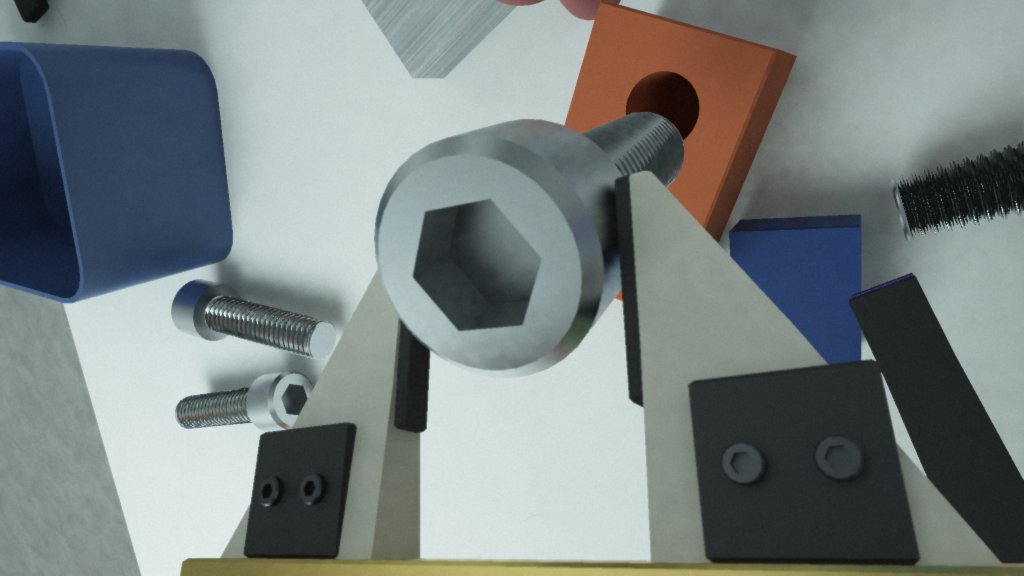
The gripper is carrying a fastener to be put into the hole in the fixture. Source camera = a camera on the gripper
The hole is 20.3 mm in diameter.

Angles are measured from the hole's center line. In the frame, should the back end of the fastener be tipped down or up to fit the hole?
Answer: up
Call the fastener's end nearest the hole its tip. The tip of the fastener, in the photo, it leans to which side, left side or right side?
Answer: left
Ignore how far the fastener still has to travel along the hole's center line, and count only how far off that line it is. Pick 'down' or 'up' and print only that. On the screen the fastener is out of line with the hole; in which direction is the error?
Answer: down
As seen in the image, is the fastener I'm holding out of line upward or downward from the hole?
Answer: downward
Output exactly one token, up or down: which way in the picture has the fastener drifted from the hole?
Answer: down
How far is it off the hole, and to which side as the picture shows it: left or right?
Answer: 3 mm to the right
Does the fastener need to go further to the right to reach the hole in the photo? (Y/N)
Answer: N
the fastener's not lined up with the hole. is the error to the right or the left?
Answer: to the right
